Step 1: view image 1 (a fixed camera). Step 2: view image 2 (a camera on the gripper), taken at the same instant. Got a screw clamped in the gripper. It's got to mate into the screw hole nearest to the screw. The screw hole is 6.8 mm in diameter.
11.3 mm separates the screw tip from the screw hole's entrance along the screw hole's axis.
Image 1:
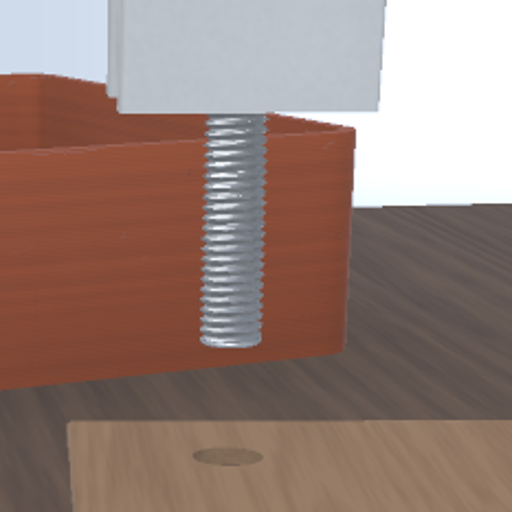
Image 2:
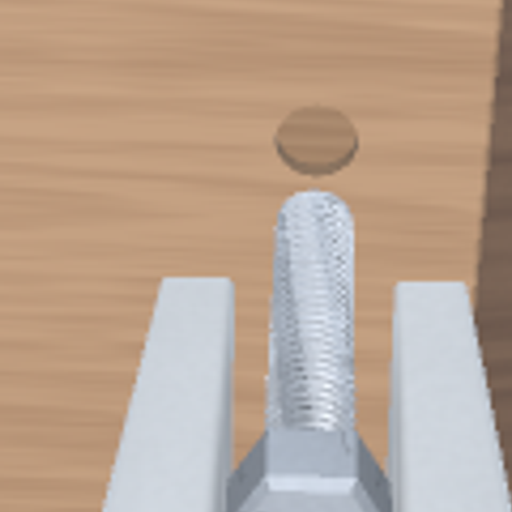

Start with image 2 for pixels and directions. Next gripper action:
It's lined up and straight, so guide it straight in.
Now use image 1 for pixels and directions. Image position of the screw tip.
(230, 342)
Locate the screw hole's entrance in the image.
(227, 456)
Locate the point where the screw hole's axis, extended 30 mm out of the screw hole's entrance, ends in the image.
(237, 141)
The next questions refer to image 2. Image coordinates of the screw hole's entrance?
(316, 141)
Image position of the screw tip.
(314, 221)
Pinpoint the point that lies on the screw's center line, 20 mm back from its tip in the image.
(311, 398)
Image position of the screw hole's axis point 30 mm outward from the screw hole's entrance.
(311, 387)
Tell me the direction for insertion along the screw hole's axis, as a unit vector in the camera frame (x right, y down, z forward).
[-0.02, -0.37, 0.93]
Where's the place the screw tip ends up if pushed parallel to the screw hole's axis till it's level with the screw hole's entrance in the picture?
(316, 140)
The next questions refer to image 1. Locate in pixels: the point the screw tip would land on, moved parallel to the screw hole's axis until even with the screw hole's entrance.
(226, 456)
